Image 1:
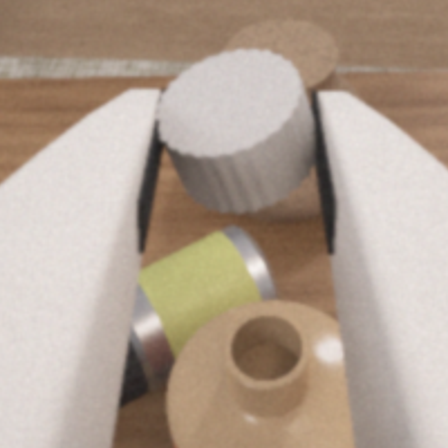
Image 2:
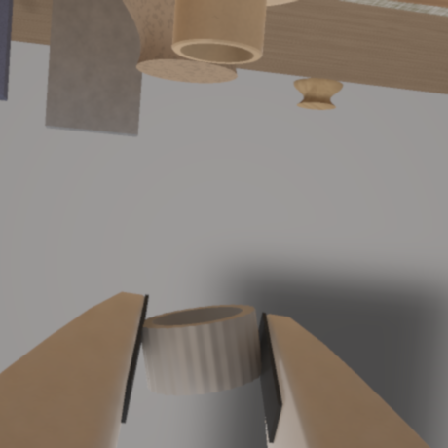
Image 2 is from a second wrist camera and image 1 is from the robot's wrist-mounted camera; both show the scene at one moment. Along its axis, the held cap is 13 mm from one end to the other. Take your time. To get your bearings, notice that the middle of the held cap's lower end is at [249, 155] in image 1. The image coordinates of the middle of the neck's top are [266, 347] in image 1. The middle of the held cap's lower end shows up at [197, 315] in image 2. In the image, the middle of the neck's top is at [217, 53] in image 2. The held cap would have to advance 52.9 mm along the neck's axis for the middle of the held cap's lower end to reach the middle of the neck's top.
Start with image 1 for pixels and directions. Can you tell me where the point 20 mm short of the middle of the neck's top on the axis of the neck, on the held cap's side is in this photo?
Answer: [261, 289]
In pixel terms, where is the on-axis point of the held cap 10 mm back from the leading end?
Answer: [233, 114]
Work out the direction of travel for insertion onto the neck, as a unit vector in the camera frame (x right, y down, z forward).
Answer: [0.05, 0.78, 0.63]
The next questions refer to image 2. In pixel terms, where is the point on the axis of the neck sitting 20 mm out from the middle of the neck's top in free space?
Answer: [209, 154]
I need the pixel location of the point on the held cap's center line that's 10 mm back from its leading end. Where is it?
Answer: [203, 362]
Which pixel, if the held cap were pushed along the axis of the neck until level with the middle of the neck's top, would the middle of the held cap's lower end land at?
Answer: [216, 57]
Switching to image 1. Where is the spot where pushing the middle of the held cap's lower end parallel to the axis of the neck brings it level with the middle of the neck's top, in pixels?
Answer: [265, 332]
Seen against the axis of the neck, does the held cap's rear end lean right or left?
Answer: Left
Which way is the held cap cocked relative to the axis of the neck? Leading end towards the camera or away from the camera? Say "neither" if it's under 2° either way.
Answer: neither
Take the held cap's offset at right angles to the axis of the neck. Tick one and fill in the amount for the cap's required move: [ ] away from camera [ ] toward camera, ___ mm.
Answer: Toward camera, 3 mm
